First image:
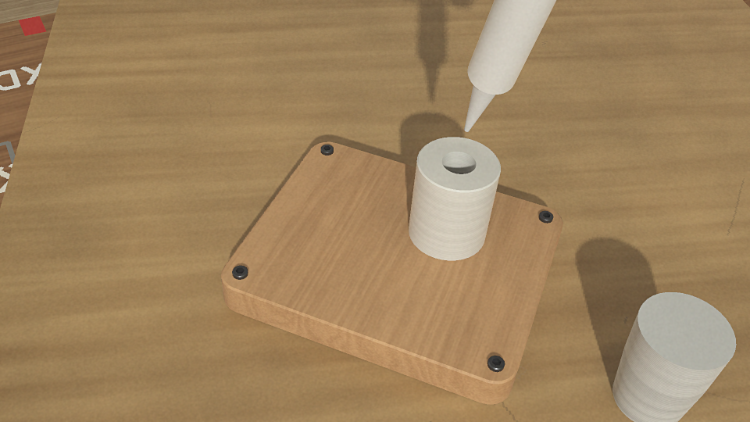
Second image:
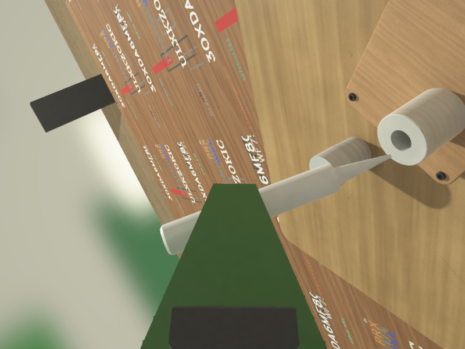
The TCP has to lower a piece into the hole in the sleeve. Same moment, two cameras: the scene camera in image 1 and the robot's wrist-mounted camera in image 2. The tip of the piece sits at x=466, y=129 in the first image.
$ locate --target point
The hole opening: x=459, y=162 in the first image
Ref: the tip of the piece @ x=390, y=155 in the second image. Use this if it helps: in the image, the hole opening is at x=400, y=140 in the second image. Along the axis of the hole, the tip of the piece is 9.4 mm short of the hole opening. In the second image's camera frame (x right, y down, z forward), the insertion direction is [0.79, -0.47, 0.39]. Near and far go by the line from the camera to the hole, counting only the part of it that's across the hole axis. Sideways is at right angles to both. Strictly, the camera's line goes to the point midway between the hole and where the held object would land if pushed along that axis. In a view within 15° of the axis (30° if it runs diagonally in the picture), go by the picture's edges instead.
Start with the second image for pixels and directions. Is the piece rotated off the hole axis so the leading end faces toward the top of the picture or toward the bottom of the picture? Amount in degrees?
13° down
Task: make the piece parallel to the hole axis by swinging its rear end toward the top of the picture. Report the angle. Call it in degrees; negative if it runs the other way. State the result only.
-13
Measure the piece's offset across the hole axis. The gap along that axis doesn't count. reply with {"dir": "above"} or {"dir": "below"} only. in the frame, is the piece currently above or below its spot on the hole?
{"dir": "below"}
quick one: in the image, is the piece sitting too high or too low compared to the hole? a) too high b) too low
b
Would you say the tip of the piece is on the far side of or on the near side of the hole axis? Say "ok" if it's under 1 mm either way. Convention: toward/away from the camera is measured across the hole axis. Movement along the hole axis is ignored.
ok
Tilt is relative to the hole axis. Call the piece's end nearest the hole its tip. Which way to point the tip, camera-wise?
Away from the camera.
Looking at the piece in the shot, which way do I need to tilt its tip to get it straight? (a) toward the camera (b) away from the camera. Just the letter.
b
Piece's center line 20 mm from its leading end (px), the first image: x=486, y=84
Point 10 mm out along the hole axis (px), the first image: x=464, y=133
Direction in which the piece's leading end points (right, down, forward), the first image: [-0.13, 0.43, 0.89]
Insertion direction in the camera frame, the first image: [-0.06, 0.71, 0.70]
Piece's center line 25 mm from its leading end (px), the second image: x=330, y=178
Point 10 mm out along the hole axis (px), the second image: x=384, y=152
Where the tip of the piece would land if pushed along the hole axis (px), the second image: x=405, y=145
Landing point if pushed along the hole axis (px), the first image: x=461, y=157
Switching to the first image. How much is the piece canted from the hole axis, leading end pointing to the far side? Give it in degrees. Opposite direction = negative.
18
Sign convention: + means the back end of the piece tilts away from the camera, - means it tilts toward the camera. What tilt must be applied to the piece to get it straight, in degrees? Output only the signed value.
+18
